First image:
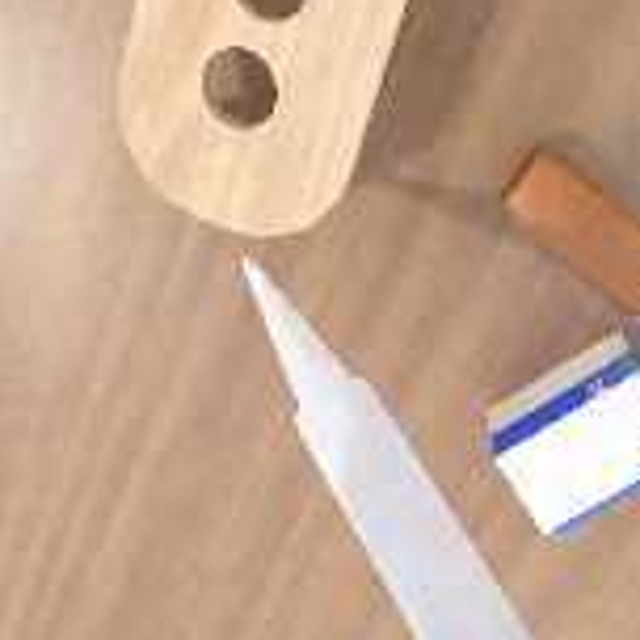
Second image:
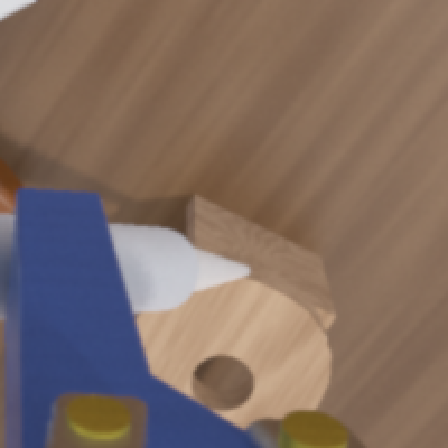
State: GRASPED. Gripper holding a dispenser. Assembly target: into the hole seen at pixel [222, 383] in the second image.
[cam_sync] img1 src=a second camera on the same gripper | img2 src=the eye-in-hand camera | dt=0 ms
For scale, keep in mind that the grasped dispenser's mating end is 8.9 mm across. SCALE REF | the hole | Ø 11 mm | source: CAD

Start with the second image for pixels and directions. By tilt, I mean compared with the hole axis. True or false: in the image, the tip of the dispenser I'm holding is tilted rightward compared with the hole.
True
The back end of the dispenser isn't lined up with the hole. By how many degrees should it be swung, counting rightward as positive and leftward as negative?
+19°
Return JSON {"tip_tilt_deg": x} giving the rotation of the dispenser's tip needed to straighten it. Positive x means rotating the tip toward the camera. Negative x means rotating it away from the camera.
{"tip_tilt_deg": 23}
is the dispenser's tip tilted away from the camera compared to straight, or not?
yes
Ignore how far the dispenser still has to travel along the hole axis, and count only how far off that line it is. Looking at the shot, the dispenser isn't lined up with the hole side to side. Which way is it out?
Right
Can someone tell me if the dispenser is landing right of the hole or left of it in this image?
It's landing right of it.
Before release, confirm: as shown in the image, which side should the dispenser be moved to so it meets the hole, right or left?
Left
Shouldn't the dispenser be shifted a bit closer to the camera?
No
